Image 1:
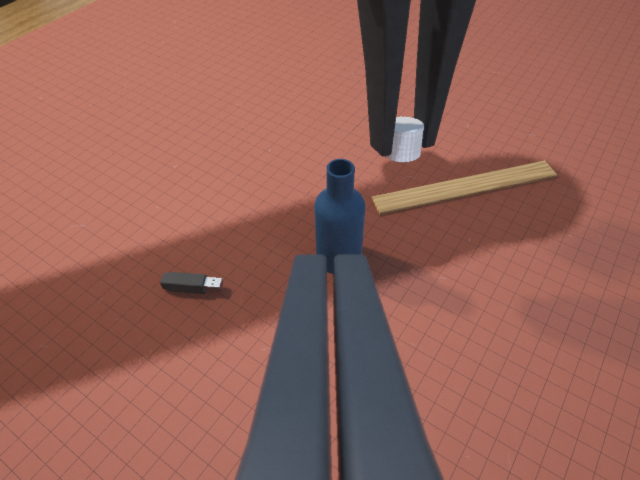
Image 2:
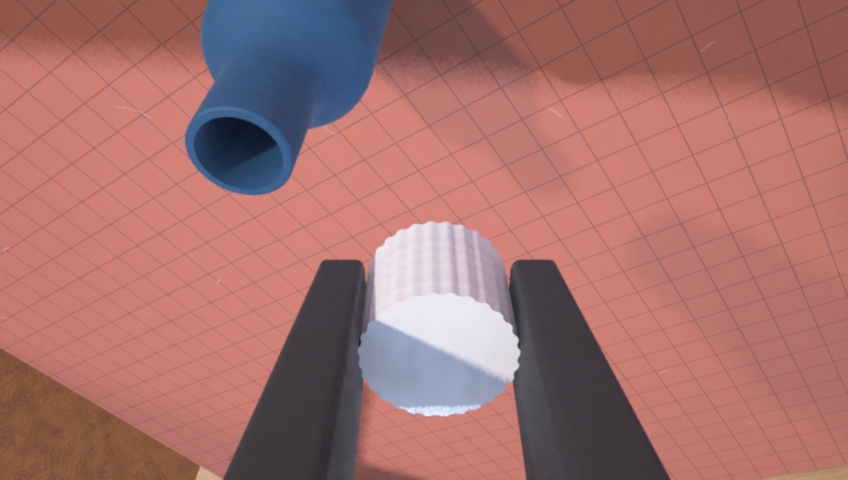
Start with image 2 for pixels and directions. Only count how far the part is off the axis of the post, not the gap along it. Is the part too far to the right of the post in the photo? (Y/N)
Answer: Y
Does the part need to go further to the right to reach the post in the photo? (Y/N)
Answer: N
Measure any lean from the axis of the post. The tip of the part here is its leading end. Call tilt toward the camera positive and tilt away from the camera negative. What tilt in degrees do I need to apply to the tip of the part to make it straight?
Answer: +13°
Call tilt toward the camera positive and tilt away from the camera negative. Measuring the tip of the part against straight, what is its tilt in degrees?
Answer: -13°
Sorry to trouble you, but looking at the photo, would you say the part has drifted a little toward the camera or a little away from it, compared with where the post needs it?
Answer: away
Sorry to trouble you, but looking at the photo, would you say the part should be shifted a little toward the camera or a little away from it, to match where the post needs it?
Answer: toward
